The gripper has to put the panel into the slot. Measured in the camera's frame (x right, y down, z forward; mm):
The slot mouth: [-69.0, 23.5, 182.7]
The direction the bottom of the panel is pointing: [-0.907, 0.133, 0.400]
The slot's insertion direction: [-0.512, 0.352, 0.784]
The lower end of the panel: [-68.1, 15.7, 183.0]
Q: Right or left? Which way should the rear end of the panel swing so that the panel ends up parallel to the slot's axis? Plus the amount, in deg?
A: 34.4 deg left
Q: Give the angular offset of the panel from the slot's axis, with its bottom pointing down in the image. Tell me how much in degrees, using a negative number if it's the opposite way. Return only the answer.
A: -2.4
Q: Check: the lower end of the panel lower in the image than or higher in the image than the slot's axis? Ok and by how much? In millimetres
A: 7.2 mm higher
